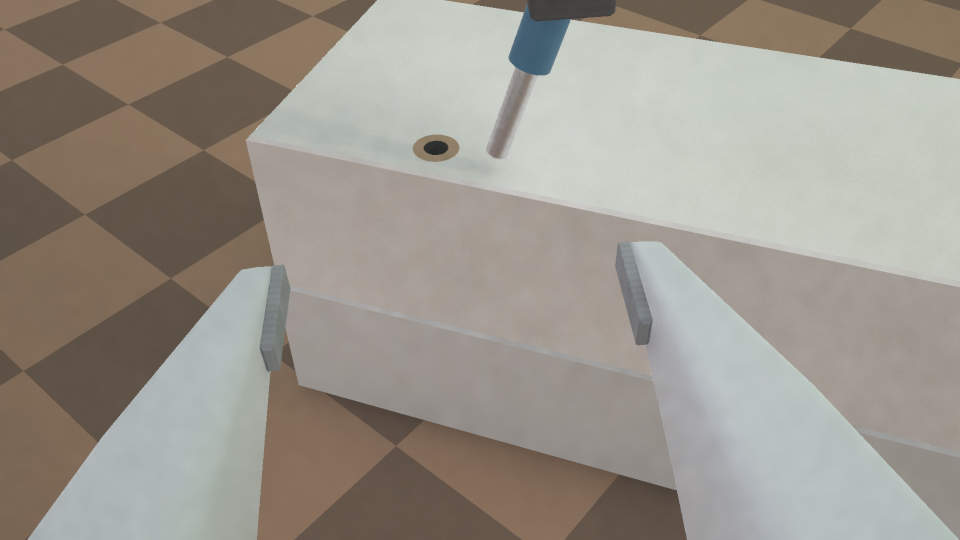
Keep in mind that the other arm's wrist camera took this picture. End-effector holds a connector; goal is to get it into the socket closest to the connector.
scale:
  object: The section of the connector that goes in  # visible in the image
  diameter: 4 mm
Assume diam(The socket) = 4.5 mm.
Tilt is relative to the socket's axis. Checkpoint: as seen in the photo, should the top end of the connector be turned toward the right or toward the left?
left
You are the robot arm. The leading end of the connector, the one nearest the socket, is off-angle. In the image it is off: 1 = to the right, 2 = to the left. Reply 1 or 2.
2
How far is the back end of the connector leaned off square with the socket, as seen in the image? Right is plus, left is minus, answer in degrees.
17°
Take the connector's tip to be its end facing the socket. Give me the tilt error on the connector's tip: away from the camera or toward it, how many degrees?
Toward the camera, 3°
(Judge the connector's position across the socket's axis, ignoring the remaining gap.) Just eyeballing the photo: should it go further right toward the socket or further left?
It should go further left.
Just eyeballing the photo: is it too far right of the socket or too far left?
It's too far right.
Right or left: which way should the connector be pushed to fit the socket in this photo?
It should be pushed to the left.
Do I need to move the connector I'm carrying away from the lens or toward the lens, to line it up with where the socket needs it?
I need to move it away from the lens.
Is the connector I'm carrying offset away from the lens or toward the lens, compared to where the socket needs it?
It's offset toward the lens.
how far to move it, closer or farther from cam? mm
farther, 7.0 mm
